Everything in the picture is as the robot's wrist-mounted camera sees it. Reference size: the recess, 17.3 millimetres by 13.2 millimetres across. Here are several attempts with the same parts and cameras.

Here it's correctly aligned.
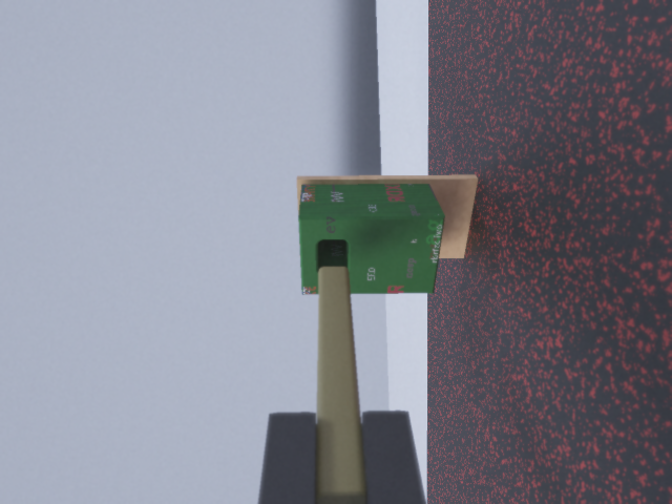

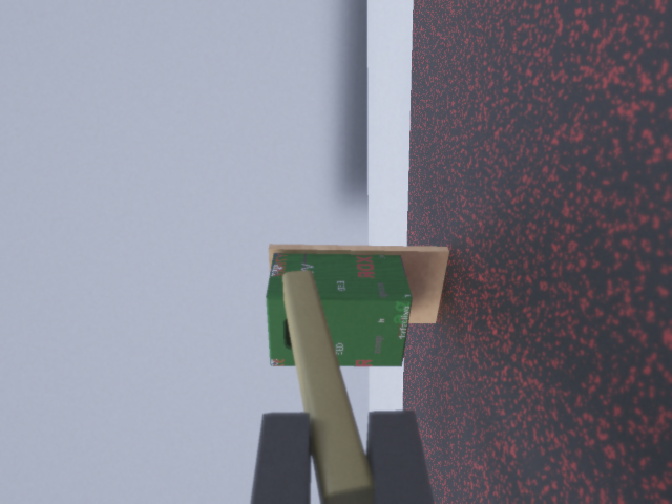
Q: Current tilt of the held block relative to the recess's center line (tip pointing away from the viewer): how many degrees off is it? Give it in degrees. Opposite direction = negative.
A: 2
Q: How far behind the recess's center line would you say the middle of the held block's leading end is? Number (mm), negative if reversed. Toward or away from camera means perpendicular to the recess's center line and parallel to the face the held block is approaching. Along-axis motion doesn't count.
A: -27
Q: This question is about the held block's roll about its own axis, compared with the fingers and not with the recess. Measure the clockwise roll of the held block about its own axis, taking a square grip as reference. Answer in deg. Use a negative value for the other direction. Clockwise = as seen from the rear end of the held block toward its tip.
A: 1
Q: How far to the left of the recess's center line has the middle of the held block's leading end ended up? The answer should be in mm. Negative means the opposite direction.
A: 2
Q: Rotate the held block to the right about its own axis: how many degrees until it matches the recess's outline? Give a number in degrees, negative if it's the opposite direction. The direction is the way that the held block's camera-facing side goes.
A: 1

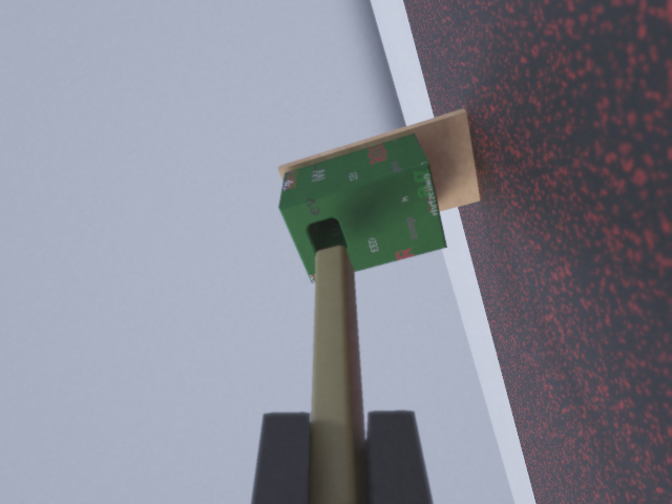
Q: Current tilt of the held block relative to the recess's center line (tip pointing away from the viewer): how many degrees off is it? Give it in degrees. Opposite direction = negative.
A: -7
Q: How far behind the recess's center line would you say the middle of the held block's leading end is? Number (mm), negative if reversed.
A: 1
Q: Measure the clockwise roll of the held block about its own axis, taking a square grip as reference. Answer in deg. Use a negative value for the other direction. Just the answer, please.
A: -18
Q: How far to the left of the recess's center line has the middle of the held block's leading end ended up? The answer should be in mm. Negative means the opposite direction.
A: -3
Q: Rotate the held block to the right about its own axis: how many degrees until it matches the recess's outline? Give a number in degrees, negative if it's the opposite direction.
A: 0

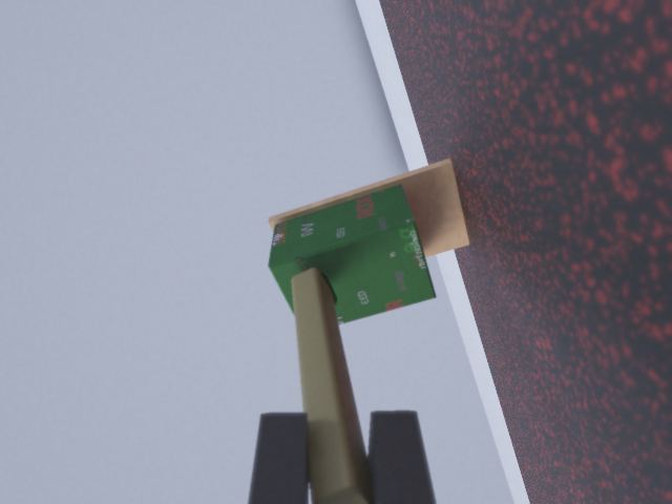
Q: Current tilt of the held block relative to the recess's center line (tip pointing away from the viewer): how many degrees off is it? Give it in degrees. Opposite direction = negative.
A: 2
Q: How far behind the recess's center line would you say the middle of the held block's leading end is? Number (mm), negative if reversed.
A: -8
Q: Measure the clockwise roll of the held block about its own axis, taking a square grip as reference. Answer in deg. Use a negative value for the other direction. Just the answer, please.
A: -26
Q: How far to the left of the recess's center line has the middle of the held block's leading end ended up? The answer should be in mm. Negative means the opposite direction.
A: 3
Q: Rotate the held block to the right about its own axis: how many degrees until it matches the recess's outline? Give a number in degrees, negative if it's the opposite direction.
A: 6

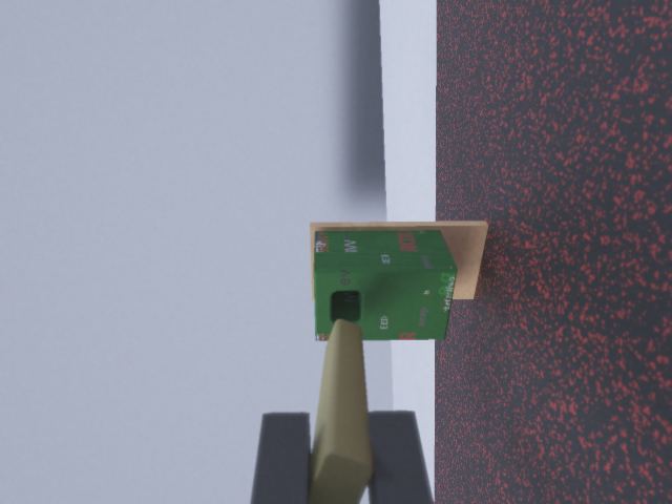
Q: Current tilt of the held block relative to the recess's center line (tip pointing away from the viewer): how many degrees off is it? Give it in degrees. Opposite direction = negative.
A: 22
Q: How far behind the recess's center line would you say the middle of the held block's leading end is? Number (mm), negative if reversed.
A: 5
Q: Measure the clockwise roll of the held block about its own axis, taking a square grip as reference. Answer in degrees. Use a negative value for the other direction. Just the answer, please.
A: 20
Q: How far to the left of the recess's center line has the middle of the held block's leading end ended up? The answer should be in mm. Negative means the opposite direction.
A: 2
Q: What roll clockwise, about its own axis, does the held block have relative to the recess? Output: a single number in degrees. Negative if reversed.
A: 20

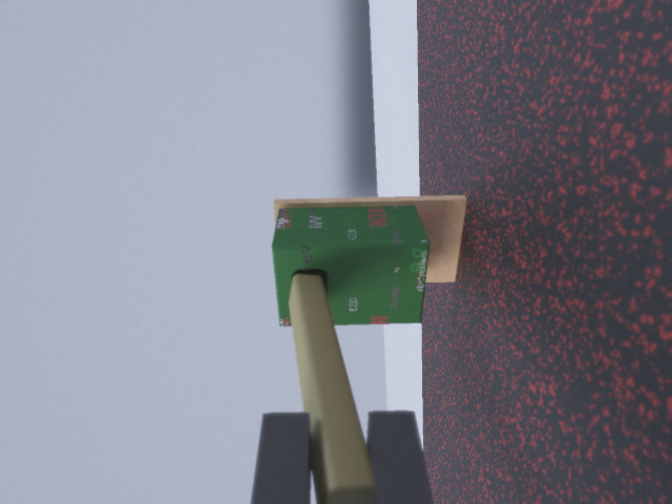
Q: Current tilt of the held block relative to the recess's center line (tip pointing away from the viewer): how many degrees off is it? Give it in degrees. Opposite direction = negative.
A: 3
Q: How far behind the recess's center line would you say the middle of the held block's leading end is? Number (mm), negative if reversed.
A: 0
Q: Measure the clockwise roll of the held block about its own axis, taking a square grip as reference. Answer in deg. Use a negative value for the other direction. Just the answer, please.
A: 11
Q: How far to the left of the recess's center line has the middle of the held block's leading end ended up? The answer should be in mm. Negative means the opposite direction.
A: 2
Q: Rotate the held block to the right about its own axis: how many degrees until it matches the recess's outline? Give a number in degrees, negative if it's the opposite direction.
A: -12
